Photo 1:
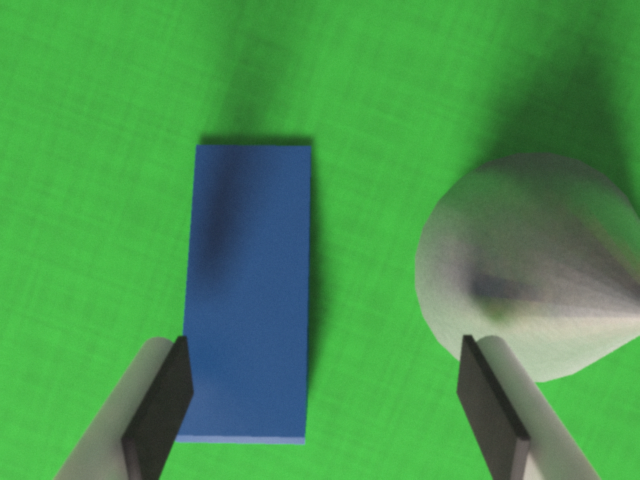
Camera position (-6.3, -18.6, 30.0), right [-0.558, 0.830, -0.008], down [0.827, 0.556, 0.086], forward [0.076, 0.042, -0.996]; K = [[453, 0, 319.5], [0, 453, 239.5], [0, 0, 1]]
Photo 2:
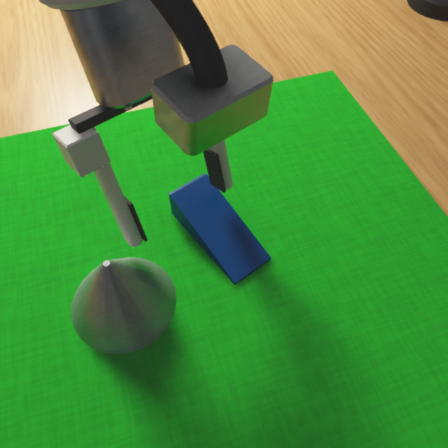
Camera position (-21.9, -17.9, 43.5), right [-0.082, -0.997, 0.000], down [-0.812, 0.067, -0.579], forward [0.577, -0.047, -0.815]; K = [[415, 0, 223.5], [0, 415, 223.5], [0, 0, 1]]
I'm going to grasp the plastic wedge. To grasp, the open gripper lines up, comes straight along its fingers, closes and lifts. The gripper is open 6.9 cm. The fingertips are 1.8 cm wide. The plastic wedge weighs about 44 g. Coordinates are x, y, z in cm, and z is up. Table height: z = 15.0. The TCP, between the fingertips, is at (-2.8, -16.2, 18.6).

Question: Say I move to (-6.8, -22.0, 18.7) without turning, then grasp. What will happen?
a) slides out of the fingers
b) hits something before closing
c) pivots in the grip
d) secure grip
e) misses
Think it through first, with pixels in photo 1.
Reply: Open fingertips: (79, 107) and (360, 104)
Their height above the table: 3.7 cm
Way in: clear.
Between the pads: nothing. They close 5.7 cm to the side of it.
Answer: e
